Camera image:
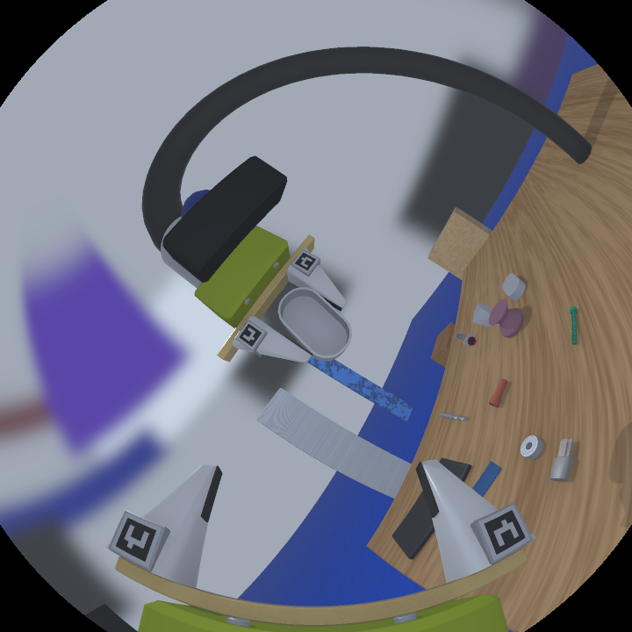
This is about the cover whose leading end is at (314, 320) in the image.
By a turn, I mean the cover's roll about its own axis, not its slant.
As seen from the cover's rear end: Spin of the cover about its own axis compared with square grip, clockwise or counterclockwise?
Counterclockwise

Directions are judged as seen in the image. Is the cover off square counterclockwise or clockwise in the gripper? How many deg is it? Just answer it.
Clockwise, 13 degrees
